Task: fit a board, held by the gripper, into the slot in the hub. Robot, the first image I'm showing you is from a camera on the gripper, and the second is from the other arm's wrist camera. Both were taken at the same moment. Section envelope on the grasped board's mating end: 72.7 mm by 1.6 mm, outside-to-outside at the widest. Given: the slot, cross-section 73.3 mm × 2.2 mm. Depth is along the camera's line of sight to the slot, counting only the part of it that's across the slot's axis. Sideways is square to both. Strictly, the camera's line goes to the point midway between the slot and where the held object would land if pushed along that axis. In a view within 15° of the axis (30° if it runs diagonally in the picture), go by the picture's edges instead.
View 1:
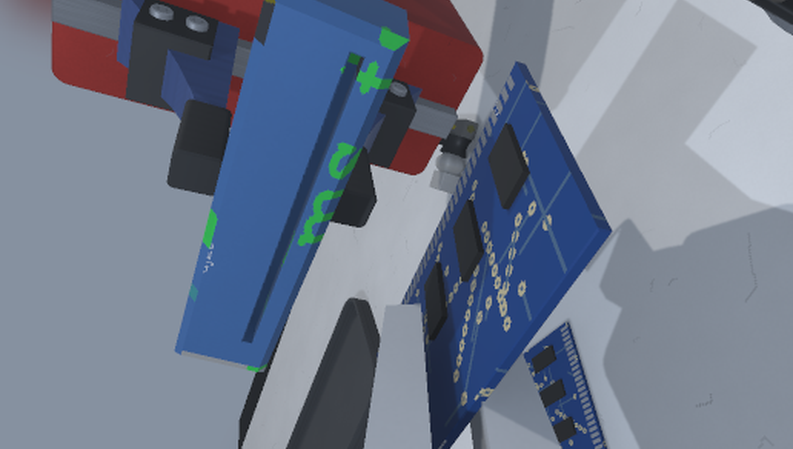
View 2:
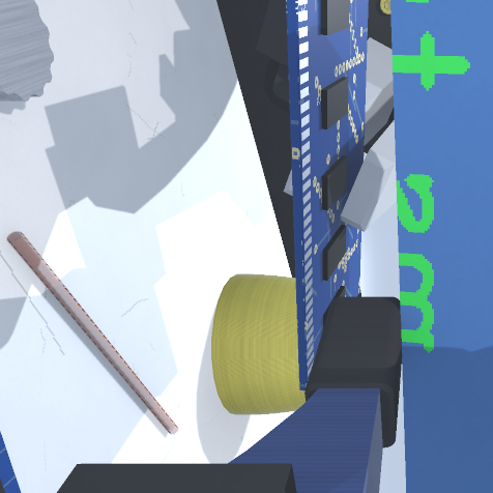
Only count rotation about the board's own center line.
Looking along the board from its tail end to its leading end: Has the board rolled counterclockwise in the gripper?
No
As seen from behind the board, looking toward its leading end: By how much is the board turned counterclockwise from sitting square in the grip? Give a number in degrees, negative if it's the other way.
-21
